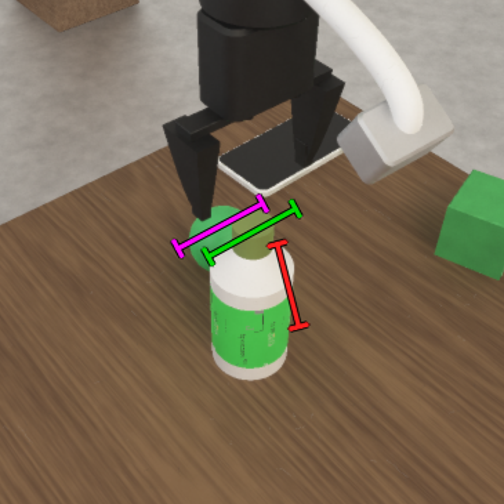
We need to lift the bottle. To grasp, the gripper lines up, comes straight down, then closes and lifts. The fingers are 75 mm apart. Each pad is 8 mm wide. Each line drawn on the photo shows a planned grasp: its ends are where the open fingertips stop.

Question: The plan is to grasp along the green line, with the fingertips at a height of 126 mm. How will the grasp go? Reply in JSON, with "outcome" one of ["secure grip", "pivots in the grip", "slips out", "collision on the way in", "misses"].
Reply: {"outcome": "secure grip"}
